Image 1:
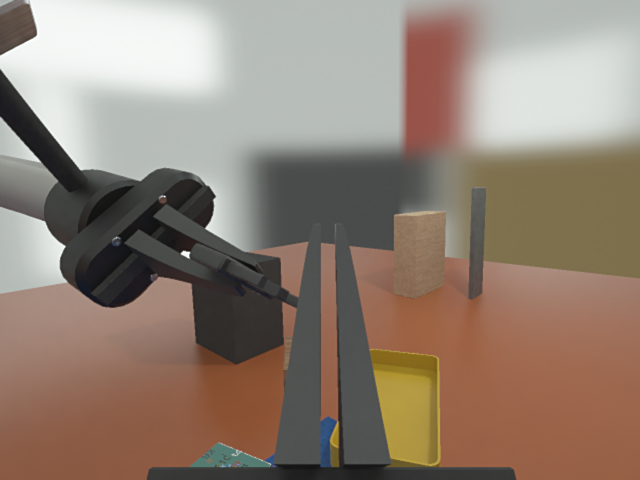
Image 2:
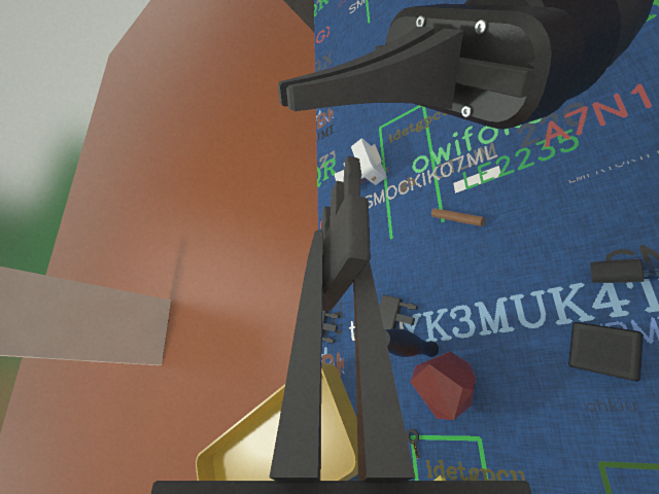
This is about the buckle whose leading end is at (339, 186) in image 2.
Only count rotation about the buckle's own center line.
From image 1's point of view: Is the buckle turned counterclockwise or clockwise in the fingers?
Counterclockwise

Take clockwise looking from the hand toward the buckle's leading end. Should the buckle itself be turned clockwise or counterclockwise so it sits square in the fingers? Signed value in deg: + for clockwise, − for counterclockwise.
-17

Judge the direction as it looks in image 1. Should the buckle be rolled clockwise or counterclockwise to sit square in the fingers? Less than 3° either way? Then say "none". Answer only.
Clockwise
